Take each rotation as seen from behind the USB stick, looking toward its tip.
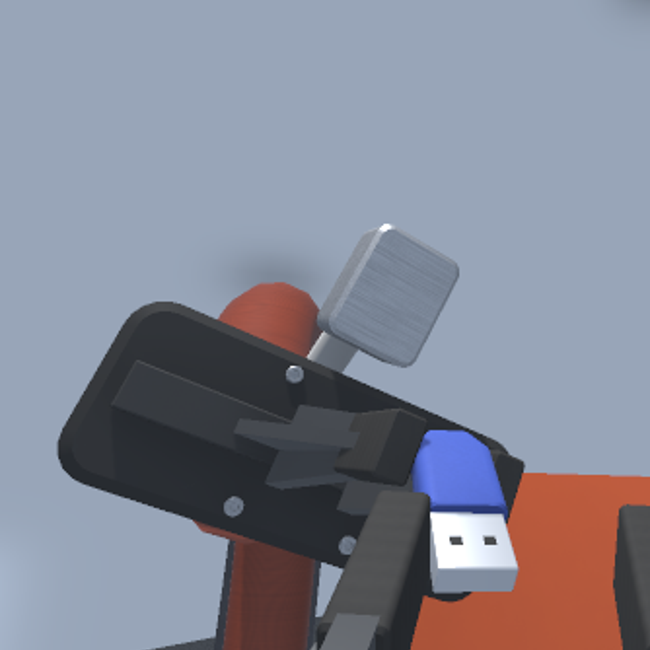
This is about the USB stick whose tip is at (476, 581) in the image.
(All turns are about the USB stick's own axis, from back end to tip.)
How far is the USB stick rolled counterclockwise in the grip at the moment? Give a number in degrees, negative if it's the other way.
-21
